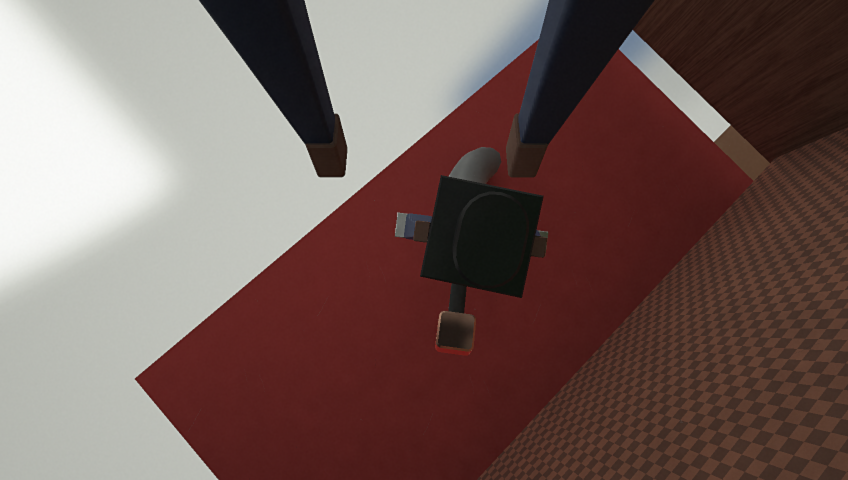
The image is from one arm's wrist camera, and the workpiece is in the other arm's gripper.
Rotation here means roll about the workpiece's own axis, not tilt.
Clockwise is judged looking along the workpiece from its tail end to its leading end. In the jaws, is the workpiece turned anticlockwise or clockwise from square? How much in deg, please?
anticlockwise, 4°
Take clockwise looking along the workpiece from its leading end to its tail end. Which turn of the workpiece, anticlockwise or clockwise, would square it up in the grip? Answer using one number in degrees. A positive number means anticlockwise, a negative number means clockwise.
4
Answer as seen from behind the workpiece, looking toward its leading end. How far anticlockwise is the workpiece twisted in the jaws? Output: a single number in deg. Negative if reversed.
4
